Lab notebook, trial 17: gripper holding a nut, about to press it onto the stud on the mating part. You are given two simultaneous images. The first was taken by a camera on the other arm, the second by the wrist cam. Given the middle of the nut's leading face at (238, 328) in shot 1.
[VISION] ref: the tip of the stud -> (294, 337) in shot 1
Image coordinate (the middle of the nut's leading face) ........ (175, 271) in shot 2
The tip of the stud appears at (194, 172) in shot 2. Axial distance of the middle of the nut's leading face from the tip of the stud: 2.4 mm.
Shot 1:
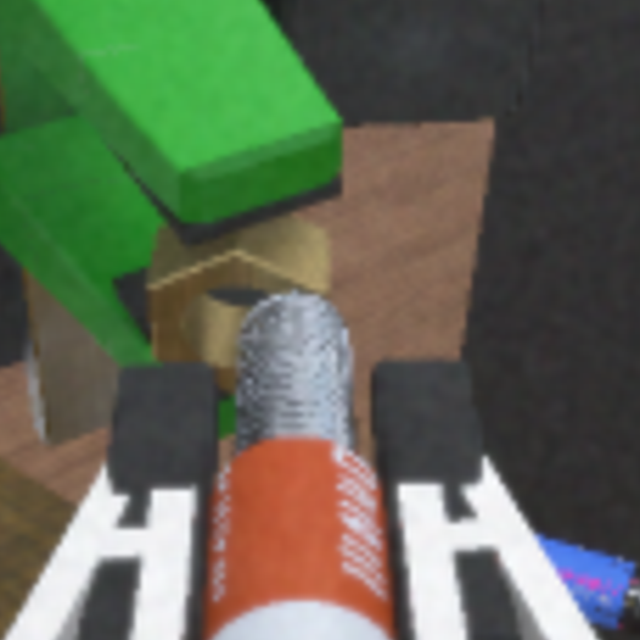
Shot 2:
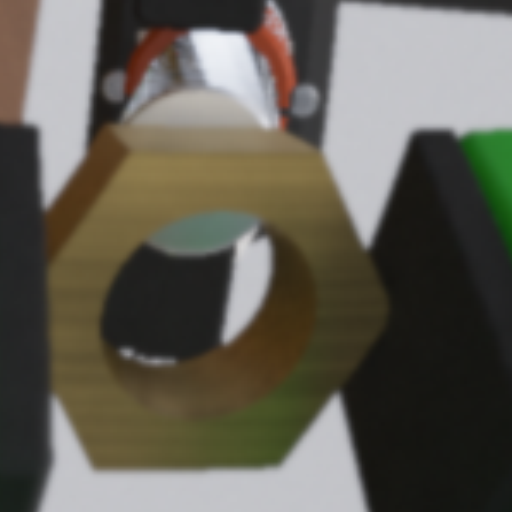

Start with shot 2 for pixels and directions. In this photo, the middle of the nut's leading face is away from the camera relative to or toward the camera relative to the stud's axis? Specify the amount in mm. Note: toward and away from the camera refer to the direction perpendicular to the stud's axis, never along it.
away, 5 mm
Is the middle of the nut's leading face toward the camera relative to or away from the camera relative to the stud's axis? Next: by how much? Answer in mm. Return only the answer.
away, 5 mm
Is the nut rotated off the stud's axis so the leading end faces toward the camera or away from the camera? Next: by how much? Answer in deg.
away, 4 deg
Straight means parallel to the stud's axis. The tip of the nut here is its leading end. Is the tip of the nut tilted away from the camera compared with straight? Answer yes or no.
yes
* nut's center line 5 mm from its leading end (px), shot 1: (241, 291)
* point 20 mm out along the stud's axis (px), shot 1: (292, 241)
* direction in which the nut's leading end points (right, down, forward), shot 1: [0.00, 0.68, -0.73]
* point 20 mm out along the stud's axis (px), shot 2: (171, 284)
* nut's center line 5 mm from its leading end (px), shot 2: (195, 297)
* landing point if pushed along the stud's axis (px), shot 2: (178, 259)
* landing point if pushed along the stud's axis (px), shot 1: (237, 341)
